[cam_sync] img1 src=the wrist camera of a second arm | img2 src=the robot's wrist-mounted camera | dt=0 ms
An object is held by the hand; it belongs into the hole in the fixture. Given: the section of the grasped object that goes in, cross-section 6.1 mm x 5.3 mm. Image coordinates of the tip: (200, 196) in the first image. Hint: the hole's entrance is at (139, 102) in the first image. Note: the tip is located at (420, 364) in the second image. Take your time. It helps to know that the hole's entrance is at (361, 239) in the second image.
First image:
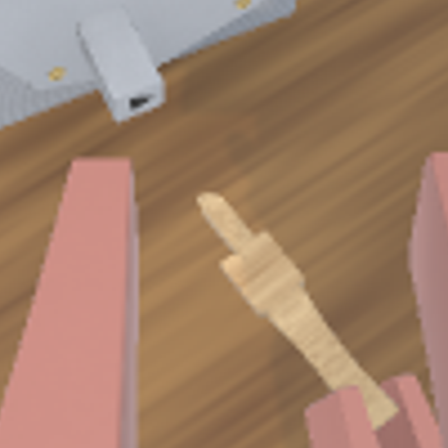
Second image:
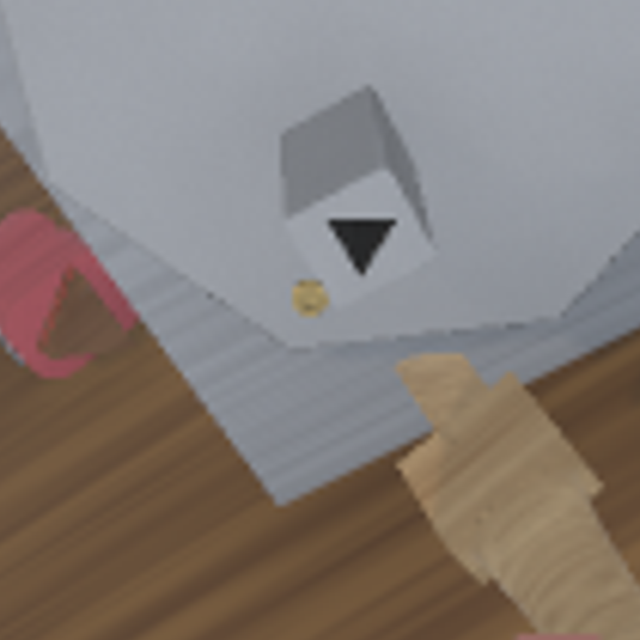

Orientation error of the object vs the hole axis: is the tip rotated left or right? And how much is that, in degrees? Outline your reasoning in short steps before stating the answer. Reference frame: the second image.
Tip at (420, 364)
30 mm back along its center line: (532, 527)
If it were straight, that would be at (458, 566)
The difference has a component of 78.8 px right
At about 13.57 px/mm, that's 78.8 / 13.57 = 5.8 mm
Its tail end leans asin(5.8 / 30) = 11° that way, so its tip points left
=> Left, 11 degrees
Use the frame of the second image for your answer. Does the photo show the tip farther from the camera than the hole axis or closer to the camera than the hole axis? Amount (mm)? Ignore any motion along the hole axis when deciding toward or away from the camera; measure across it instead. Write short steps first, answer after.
The second image: tip at (420, 364), hole at (361, 239)
The first image: tip at (200, 196), hole at (139, 102)
Let g be the gap along the axis, d the offset away from the second image's camera, and s the offset to the right in the second image
s ≈ 3.4 mm
In the second image it looks 10.9 mm out along the axis: 0.42 g + 0.91 d - 0.02 s = 10.9
In the first image it looks 23.6 mm out along the axis: 0.9 g + 0.38 d + 0.22 s = 23.6
Solving: g = 25.2 mm, d = 0.4 mm
=> Farther, 0.4 mm
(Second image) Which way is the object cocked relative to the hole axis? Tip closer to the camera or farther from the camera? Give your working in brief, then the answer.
Tip at (420, 364)
30 mm back along its center line: (532, 527)
If it were straight, that would be at (458, 566)
The difference has a component of 21.0 px closer to the camera
At about 11.07 px/mm, that's 21.0 / 11.07 = 1.9 mm
Its tail end leans asin(1.9 / 30) = 4° that way, so its tip points farther from the camera
=> Farther
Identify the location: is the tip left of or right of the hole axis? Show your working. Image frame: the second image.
Tip at (420, 364), hole at (361, 239)
Gap along the axis ≈ 25.2 mm
Pushed straight in, it lands at (396, 239)
Its miss has a component of 34.5 px right
Scale that way ≈ 10.05 px/mm
Offset = 34.5 / 10.05 = 3.4 mm
=> Right
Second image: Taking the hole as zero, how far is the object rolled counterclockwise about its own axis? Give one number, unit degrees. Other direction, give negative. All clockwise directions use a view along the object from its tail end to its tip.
+8
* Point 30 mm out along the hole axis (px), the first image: (197, 218)
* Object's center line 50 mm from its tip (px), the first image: (348, 382)
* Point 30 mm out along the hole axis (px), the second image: (385, 393)
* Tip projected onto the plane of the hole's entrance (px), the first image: (152, 100)
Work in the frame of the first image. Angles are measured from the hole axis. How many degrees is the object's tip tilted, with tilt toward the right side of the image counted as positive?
-11°
